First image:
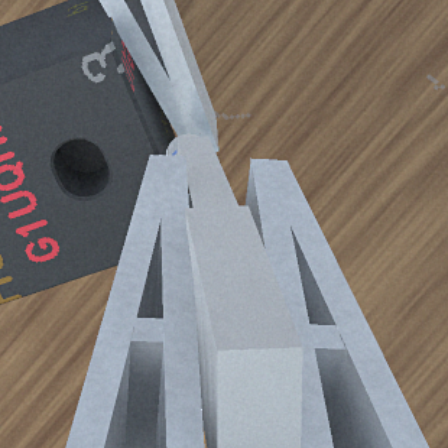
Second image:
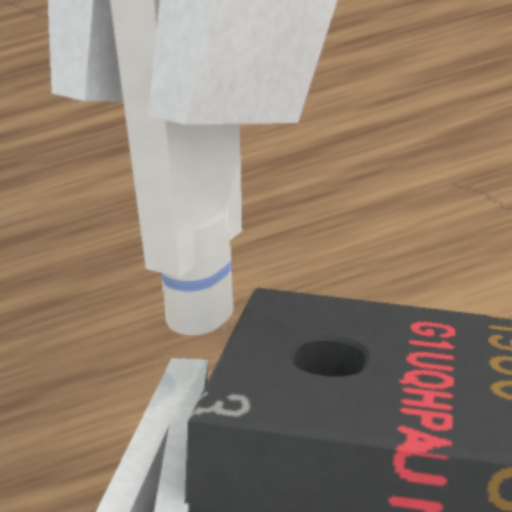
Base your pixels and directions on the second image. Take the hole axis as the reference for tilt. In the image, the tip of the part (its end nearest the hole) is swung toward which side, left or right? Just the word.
right
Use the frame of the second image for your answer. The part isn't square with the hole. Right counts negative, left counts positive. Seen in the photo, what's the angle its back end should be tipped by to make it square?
-5°
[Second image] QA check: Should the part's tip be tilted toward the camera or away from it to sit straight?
The tip should be tilted 6° toward the camera.
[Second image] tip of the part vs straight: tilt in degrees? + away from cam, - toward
+6°
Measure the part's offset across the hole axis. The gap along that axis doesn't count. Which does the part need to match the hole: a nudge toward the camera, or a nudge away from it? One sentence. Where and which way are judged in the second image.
It needs a nudge toward the camera.
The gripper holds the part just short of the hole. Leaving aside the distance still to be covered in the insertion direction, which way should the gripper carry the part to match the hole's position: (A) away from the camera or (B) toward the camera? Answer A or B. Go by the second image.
B
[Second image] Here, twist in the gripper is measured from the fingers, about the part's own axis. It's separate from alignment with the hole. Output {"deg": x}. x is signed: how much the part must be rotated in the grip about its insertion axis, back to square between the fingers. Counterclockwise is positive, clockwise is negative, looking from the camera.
{"deg": -4}
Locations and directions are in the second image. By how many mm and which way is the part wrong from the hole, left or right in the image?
10.6 mm left
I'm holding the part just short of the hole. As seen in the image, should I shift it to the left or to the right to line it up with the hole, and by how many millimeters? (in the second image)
To the right, 10.6 mm
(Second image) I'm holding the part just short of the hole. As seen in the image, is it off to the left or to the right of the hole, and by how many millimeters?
To the left, 10.6 mm
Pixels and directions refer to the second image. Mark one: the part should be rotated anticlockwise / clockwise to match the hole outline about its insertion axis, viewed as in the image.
anticlockwise
